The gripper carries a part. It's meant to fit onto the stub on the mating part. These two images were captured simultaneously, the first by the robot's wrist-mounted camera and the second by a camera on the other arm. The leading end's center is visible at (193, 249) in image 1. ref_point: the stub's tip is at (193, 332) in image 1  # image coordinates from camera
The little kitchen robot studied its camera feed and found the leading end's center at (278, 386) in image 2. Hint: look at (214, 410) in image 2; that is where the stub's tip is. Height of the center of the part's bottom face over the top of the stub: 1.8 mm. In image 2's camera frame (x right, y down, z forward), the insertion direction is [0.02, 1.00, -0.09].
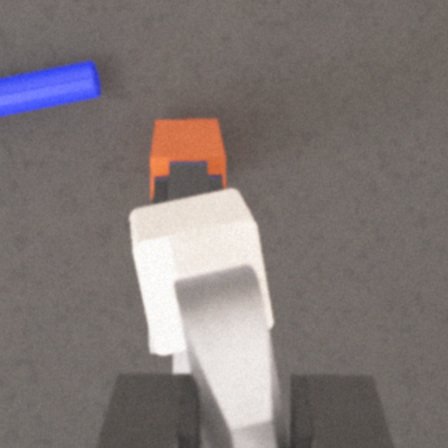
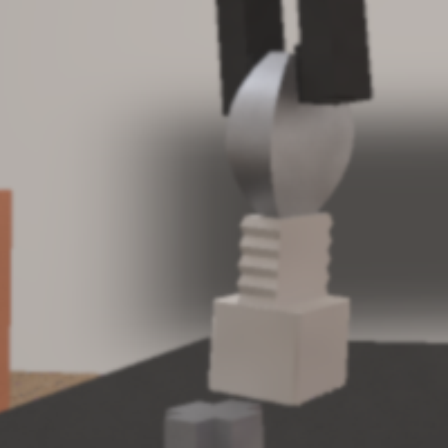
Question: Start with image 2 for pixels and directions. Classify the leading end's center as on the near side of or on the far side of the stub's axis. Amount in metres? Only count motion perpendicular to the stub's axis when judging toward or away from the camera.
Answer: 0.017 m to the far side

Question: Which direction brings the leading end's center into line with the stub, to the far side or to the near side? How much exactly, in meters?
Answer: 0.017 m to the near side

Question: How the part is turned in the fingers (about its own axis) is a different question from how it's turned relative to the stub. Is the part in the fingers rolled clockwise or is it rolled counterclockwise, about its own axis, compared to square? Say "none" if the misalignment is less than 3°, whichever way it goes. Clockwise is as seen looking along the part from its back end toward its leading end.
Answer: counterclockwise

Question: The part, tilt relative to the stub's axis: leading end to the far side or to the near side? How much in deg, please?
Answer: 4° to the far side

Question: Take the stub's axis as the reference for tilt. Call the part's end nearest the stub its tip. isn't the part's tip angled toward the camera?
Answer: no

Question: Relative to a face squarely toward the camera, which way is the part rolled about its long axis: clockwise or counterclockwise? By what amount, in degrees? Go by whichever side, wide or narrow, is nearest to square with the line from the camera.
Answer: 32° clockwise

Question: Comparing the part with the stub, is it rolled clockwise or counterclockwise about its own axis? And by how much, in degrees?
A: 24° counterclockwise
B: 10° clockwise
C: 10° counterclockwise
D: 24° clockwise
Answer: C

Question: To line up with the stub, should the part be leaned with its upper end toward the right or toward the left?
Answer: Its upper end should be leaned toward the left.

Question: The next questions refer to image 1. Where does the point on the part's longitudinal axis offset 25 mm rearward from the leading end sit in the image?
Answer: (206, 291)

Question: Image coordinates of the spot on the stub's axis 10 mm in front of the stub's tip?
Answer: (194, 351)

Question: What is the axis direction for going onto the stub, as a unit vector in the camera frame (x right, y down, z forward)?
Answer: [-0.07, -0.22, 0.97]

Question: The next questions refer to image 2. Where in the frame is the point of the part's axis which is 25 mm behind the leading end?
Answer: (284, 292)

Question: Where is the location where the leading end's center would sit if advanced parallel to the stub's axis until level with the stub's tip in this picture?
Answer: (278, 393)

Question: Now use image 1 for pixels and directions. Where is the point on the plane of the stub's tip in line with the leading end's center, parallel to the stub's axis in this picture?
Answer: (193, 246)

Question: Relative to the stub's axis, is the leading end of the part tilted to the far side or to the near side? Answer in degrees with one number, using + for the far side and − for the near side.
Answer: 0

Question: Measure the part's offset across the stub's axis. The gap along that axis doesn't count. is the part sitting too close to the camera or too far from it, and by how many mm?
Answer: too close to the camera, 24 mm

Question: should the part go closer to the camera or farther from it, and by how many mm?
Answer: farther from the camera, 24 mm
